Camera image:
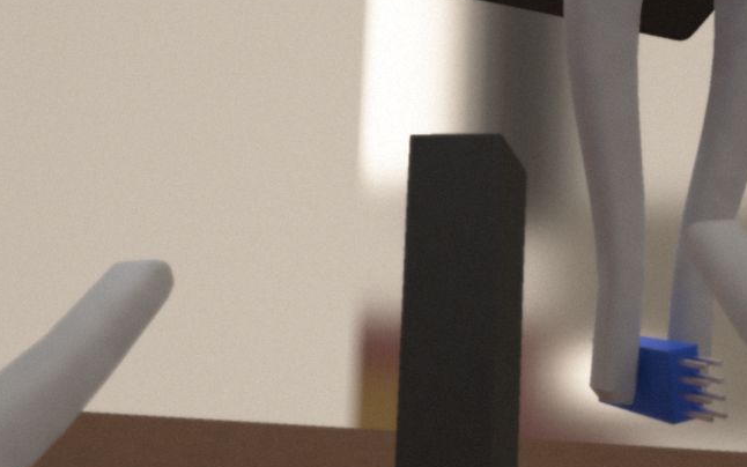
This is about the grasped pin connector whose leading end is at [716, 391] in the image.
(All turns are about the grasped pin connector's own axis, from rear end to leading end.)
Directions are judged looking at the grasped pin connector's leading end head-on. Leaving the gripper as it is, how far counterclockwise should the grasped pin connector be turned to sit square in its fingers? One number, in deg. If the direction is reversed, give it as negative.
-13

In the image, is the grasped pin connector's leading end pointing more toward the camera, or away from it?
Toward
